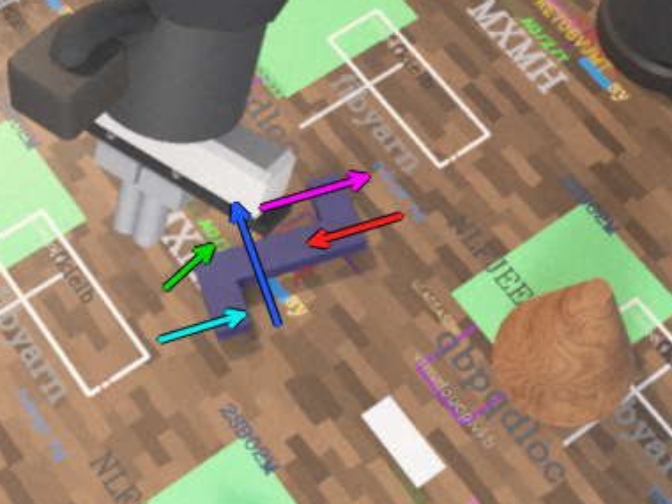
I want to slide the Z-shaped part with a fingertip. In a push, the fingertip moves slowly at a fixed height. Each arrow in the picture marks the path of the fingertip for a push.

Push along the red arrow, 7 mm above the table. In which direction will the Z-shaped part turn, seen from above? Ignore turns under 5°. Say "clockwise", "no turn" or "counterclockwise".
no turn

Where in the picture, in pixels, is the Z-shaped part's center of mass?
[279, 254]

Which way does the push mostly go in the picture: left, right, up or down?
left

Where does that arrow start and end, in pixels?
From [400, 215] to [311, 242]
